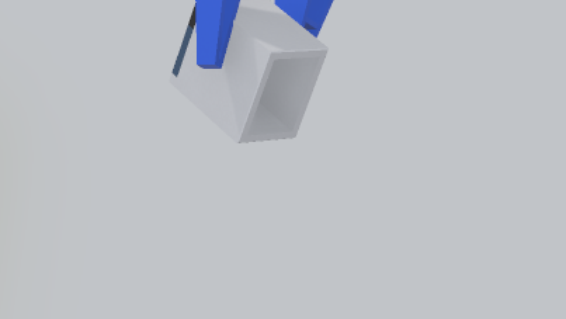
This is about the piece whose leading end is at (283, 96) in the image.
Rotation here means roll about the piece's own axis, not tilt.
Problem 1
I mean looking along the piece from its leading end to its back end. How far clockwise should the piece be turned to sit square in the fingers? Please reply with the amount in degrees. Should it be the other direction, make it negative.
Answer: 25
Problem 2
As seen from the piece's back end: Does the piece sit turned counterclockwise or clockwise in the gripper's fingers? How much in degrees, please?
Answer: 25° clockwise
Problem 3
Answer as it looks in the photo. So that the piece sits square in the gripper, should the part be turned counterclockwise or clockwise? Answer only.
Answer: Clockwise
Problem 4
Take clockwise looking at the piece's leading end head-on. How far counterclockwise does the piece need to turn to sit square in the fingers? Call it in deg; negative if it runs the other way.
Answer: -25
